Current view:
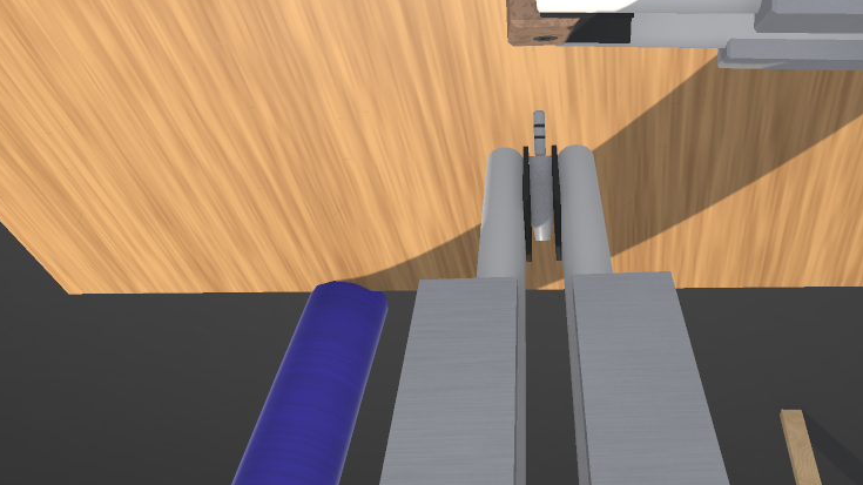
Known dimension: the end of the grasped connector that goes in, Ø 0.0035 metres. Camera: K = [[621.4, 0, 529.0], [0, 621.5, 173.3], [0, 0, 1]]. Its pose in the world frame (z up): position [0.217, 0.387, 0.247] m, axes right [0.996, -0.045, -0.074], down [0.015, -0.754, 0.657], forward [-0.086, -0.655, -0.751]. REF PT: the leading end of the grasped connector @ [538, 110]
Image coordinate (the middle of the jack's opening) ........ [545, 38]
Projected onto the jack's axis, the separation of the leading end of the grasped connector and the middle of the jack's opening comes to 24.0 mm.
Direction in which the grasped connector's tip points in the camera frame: [-0.03, -1.00, 0.00]
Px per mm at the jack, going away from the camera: 0.6
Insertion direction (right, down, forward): [-0.04, -1.00, -0.02]
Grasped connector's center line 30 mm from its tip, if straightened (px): [542, 207]
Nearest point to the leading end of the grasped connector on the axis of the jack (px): [548, 112]
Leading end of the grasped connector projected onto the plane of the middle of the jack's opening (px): [535, 33]
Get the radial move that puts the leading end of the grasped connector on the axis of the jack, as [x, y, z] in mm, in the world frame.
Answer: [2.4, -5.8, -7.1]
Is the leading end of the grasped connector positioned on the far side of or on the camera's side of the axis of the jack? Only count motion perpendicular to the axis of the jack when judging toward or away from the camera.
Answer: Camera's side
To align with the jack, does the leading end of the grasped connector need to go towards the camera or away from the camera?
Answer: Away
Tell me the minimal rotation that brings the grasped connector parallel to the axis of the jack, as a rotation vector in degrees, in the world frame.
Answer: [1, 0, 0]
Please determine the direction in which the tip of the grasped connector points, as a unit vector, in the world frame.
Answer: [-0.05, 0.76, -0.65]
